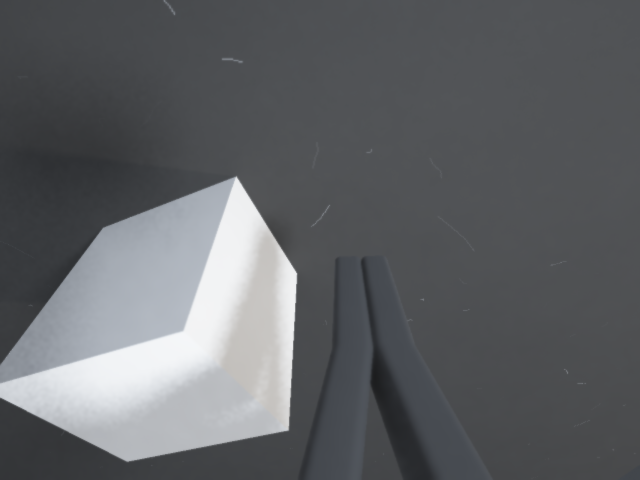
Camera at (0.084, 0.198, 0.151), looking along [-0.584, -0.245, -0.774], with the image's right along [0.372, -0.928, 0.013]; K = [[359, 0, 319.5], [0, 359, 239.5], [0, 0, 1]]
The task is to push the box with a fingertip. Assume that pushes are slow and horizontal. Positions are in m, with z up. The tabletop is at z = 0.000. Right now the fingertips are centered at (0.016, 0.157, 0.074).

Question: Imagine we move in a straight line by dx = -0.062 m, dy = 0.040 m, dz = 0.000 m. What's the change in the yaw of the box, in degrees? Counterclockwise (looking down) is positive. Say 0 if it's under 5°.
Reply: 0

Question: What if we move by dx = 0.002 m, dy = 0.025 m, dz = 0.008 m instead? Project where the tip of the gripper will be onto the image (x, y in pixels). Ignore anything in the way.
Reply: (280, 271)

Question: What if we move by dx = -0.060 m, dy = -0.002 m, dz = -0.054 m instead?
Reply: (302, 281)
